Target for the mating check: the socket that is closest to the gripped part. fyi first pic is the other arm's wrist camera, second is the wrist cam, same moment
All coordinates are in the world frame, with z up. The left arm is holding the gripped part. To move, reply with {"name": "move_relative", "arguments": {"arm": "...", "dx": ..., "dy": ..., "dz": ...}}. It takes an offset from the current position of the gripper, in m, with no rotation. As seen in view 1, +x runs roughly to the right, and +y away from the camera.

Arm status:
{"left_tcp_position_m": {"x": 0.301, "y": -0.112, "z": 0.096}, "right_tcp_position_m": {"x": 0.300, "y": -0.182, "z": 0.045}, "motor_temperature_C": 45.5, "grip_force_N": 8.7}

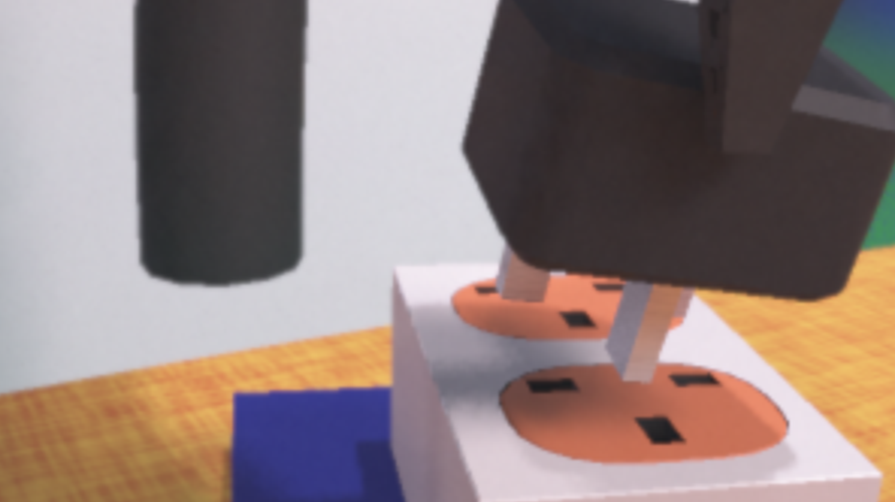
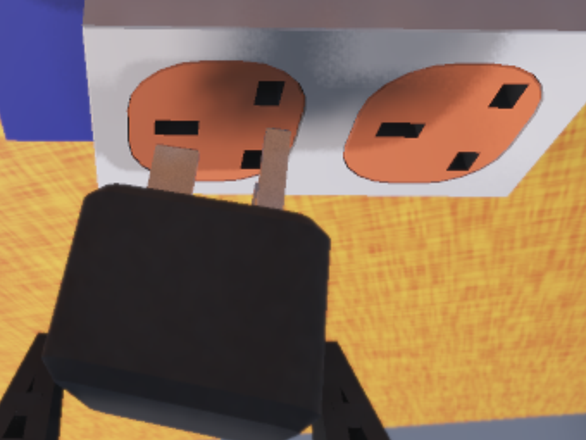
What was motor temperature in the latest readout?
45.5 C

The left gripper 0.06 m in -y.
{"name": "move_relative", "arguments": {"arm": "left", "dx": 0.000, "dy": -0.060, "dz": 0.000}}
